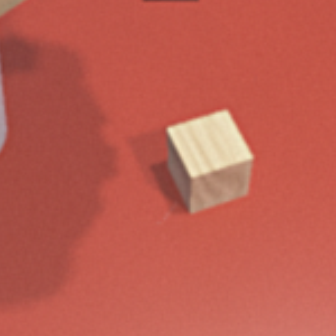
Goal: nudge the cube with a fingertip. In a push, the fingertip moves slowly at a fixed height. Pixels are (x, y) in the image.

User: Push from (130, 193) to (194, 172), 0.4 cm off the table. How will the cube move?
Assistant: It slides, and turns clockwise by about 20° (seen from above).
